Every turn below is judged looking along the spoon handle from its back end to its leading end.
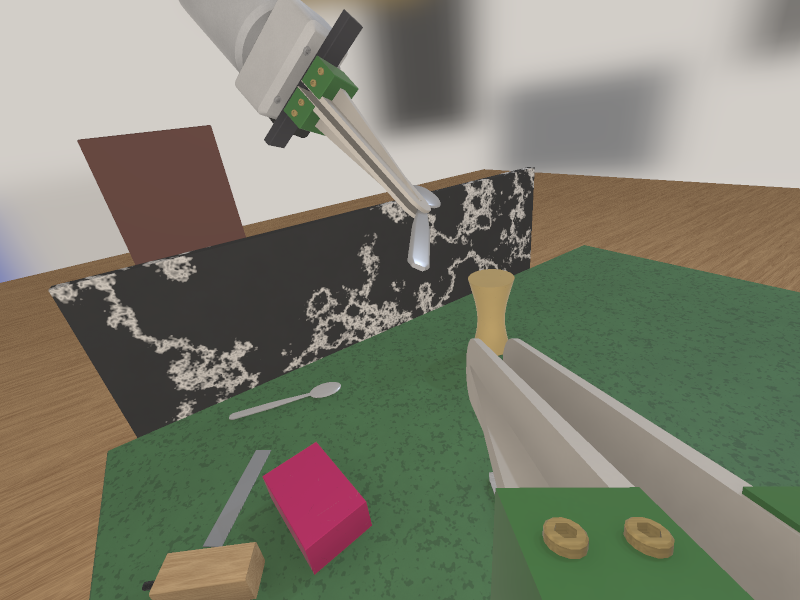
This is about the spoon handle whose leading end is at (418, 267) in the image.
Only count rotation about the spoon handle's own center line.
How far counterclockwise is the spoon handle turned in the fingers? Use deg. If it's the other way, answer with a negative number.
-18
